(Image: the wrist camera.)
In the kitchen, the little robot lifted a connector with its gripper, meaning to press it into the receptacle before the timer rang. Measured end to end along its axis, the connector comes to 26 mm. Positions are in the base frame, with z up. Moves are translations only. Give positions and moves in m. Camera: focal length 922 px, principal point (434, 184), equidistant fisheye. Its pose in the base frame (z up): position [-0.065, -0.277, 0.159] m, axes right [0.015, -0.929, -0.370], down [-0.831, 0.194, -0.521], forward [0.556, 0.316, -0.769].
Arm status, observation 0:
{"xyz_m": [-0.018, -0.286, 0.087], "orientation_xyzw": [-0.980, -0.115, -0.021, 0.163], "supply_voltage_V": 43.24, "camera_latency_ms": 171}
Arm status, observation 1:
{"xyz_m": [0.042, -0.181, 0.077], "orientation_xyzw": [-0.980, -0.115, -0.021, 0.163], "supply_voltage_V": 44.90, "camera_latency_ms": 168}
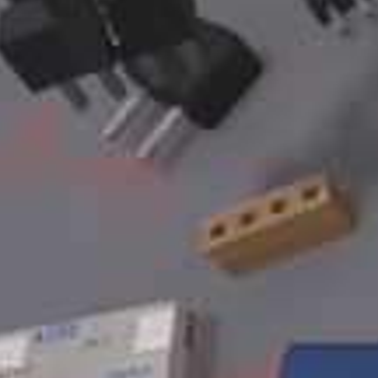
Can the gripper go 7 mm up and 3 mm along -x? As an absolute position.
[0.039, -0.181, 0.084]
